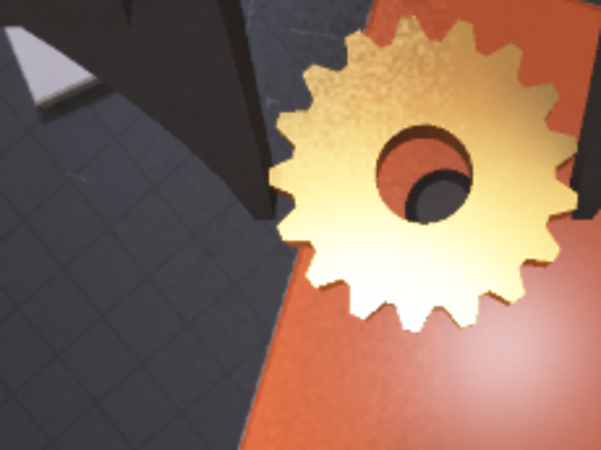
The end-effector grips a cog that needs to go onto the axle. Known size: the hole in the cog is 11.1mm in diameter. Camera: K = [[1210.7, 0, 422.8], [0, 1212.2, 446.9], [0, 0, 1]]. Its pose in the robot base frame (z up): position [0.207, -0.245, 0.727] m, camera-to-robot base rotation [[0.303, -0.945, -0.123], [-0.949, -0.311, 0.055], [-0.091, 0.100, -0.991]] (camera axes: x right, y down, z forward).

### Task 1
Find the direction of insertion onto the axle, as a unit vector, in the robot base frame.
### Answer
[0.00, 0.00, -1.00]

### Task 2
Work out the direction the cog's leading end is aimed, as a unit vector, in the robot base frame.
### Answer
[-0.07, 0.07, -1.00]

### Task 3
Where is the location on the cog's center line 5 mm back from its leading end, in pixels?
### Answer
(424, 178)

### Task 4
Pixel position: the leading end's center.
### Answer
(424, 185)

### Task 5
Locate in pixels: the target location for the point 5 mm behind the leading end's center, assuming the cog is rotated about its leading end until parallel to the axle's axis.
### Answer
(420, 180)

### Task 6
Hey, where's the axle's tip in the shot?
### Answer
(443, 208)

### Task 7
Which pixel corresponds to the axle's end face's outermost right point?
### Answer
(471, 208)

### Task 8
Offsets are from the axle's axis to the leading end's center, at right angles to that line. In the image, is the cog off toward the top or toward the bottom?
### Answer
Top

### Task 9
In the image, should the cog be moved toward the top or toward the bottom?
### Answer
Bottom

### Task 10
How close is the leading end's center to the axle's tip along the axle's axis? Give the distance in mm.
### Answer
Unclear when looking along the axis: probably 3 to 20 mm. A look from the side would help.

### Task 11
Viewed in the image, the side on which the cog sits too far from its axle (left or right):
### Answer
Left

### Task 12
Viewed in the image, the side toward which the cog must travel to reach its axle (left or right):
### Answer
Right

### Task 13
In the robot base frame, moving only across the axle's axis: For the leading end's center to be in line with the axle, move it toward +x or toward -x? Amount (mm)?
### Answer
1.0 mm -x

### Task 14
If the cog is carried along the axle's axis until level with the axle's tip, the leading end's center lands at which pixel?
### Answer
(433, 197)

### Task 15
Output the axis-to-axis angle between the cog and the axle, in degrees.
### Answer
6
